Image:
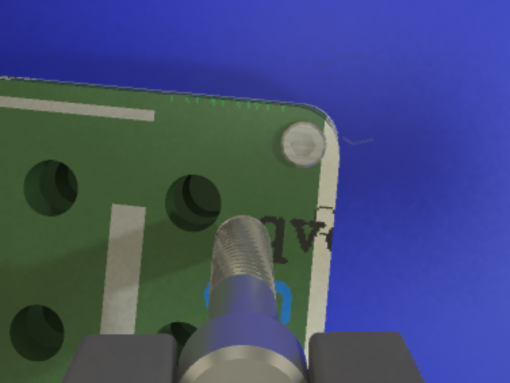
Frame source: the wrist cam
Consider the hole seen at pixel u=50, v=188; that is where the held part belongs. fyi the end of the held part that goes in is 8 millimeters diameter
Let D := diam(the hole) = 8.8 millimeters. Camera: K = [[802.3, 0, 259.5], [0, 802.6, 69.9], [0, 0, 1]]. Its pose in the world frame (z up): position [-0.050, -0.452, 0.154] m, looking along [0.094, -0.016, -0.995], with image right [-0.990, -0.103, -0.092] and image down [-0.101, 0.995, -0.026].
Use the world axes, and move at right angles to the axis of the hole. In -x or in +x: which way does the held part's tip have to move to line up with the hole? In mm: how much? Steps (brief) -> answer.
Move right ≈ -31.1 mm, along [-0.99, -0.10, 0.00]
Move down in the image ≈ -6.0 mm, along [-0.10, 0.99, 0.00]
x: -31.1 × -0.99 + -6.0 × -0.1 = 31.4 mm
Final answer: 31.4 mm +x
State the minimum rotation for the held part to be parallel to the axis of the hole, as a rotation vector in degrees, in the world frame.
[8, 7, 0]
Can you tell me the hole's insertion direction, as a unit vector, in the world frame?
[0.00, 0.00, -1.00]
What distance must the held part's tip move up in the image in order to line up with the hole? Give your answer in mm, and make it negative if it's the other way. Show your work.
Leading end at (242, 241), hole at (50, 188)
Gap along the axis ≈ 9.2 mm
Pushed straight in, it lands at (249, 229)
Its miss has a component of 39.0 px down in the image
Scale that way ≈ 6.54 px/mm
Offset = 39.0 / 6.54 = 6.0 mm
Final answer: 6.0
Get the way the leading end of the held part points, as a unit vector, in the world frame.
[0.13, -0.14, -0.98]
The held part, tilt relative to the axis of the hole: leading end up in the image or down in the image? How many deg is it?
9° up
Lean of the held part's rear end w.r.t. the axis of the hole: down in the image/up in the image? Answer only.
Down
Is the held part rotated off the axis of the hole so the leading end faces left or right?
Left
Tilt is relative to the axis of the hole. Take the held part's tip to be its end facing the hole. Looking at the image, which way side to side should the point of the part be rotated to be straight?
Right
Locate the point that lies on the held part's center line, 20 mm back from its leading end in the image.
(242, 300)
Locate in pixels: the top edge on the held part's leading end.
(242, 214)
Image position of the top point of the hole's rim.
(50, 159)
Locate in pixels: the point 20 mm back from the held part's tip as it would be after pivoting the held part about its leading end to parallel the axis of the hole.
(222, 273)
